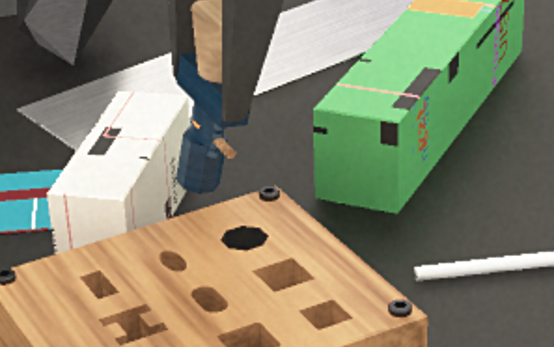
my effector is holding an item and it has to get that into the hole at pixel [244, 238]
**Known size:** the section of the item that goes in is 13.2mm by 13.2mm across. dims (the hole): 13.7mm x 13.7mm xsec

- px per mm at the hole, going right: 3.3
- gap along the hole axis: 4.4 mm
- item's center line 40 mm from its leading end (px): [216, 69]
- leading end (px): [197, 183]
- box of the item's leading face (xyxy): [177, 173, 217, 193]
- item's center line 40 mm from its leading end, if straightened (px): [189, 69]
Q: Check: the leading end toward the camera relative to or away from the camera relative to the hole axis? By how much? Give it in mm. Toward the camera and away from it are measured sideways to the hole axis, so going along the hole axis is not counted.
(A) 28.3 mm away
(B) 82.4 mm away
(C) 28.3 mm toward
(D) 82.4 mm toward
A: A
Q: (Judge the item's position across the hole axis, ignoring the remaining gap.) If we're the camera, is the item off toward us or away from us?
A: away from us
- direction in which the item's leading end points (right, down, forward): [-0.11, 0.82, 0.56]
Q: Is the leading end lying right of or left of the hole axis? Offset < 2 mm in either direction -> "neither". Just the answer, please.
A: left
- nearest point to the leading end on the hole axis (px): [243, 225]
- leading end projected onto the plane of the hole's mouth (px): [198, 195]
